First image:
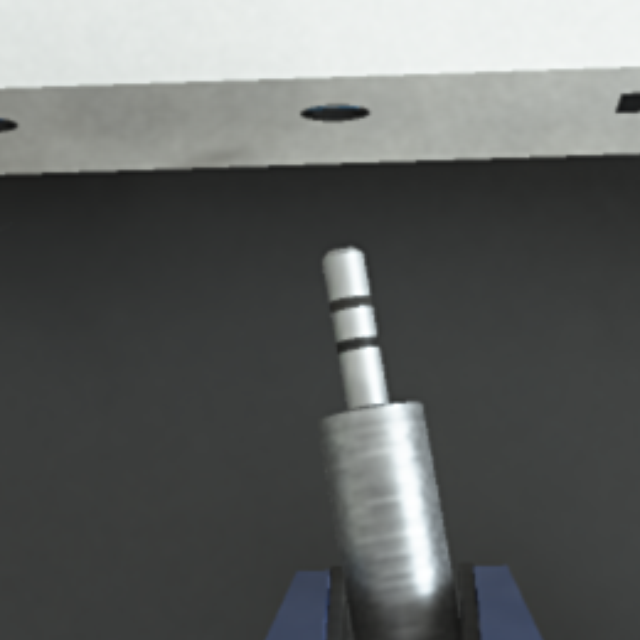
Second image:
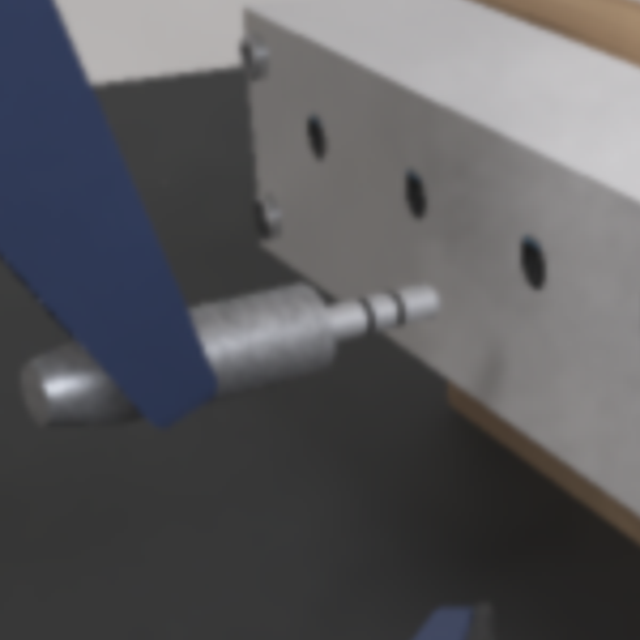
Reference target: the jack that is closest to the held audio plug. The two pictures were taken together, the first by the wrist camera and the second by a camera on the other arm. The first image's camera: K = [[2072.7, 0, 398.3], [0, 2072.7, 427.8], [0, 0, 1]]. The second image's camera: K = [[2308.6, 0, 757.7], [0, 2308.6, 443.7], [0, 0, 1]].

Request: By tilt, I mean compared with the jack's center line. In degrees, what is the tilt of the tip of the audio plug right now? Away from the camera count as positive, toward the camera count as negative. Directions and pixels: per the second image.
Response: +7.9°

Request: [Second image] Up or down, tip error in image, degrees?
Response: Up 2.5°

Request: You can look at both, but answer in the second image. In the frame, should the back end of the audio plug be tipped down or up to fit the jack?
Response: up

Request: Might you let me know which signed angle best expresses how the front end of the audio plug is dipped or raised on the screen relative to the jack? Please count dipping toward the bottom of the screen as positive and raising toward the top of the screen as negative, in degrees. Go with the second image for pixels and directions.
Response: -2.5°

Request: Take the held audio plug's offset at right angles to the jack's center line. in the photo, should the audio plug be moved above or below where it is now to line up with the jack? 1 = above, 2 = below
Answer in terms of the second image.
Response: 1
